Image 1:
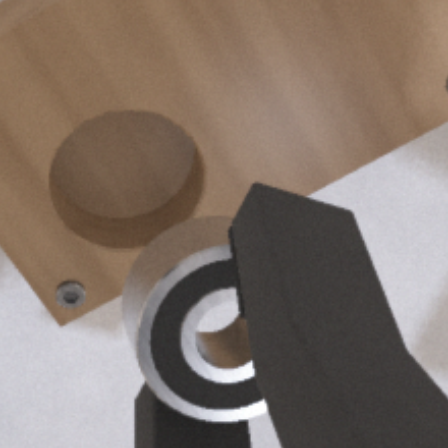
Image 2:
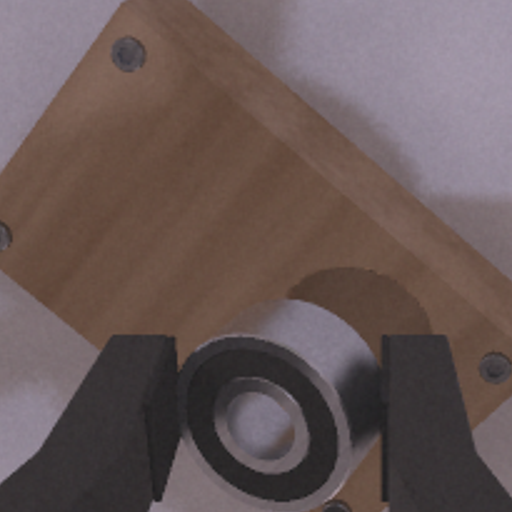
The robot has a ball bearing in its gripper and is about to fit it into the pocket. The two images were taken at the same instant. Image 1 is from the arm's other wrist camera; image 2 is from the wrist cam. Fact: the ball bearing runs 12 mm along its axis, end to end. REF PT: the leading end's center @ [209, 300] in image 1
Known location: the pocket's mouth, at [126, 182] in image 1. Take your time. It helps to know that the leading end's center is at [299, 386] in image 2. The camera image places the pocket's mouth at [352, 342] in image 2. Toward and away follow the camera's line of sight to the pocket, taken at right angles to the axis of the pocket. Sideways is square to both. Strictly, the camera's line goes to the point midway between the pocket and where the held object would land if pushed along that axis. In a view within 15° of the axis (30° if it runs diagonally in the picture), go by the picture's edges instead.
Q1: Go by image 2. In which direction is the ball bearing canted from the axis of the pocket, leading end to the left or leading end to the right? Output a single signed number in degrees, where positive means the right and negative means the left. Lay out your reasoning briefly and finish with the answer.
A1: Leading end at [299, 386]
10 mm back along its center line: [266, 420]
If it were straight, that would be at [280, 424]
The difference has a component of 14.2 px to the left
At about 7.77 px/mm, that's 14.2 / 7.77 = 1.8 mm
Its rear end leans asin(1.8 / 10) = 10° that way, so its leading end points to the right
Answer: 10
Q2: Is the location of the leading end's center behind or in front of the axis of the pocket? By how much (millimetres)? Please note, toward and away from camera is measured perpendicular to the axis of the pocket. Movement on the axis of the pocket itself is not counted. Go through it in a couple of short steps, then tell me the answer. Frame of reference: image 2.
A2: Image 2: leading end at [299, 386], pocket at [352, 342]
Image 1: leading end at [209, 300], pocket at [126, 182]
Let g be the gap along the axis, d the offset away from image 2's camera, and s the offset to the right in image 2
s ≈ -4.3 mm
In image 2 it looks 8.5 mm out along the axis: 0.5 g + 0.87 d + 0.02 s = 8.5
In image 1 it looks 18.8 mm out along the axis: 0.46 g - 0.71 d + 0.53 s = 18.8
Solving: g = 32.4 mm, d = -8.7 mm
Answer: 8.7 mm in front
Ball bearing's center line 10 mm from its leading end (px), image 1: [227, 330]
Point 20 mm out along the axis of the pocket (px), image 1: [137, 242]
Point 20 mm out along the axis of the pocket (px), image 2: [324, 403]
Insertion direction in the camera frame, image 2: [0.19, -0.39, 0.90]
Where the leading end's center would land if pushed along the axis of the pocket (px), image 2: [349, 288]
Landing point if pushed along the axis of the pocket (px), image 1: [180, 196]
